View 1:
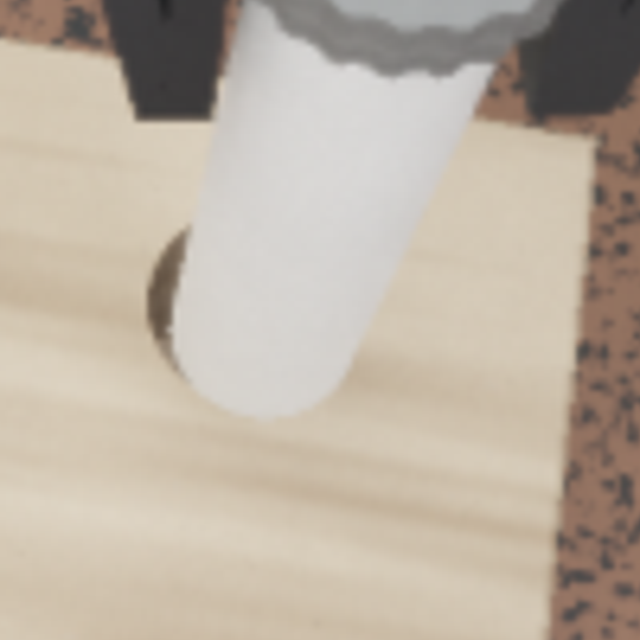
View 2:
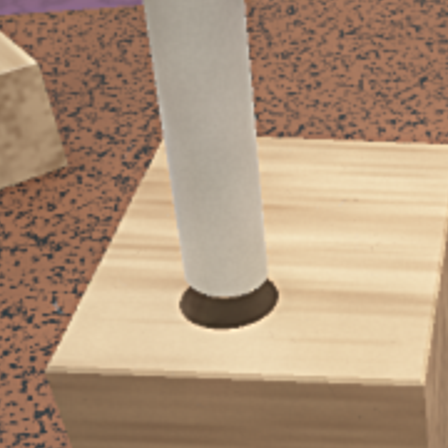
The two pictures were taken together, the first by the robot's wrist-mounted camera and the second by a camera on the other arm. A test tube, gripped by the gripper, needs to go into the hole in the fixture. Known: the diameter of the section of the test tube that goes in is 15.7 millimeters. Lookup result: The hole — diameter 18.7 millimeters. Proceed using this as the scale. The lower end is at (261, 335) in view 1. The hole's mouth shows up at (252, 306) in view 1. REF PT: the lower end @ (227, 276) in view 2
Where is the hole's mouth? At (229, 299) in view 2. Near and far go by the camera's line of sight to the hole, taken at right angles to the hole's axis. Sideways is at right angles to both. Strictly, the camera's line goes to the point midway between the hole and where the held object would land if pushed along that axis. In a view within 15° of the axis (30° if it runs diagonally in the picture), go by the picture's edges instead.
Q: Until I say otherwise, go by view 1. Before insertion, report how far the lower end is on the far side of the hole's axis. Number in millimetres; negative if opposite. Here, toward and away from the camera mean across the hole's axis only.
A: -3.1
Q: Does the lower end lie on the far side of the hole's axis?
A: no
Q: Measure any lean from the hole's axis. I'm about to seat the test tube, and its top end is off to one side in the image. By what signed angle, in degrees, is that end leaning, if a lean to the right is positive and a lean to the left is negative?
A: -3°
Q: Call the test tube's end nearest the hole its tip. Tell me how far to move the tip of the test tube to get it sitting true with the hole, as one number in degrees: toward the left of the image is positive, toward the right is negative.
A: 3°
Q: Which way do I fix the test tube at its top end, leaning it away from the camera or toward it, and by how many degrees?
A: Away from the camera, 2°
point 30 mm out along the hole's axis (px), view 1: (321, 173)
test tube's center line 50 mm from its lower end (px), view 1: (347, 88)
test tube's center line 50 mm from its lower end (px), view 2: (197, 24)
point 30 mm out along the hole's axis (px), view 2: (201, 161)
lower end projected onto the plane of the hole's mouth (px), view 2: (229, 288)
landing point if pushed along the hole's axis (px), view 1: (255, 345)
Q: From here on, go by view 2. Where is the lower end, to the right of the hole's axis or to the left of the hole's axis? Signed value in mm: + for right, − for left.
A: +0.4
